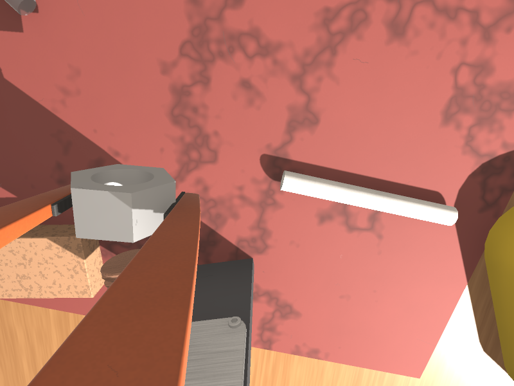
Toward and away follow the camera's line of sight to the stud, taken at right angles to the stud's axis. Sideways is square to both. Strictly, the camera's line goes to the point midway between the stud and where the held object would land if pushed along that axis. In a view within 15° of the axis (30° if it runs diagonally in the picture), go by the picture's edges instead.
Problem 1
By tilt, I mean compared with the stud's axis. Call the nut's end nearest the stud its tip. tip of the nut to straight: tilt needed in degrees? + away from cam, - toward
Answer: -7°

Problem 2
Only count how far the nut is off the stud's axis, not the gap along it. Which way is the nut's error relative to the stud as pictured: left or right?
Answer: Right

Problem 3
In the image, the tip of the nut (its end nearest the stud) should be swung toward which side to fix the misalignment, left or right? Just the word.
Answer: right
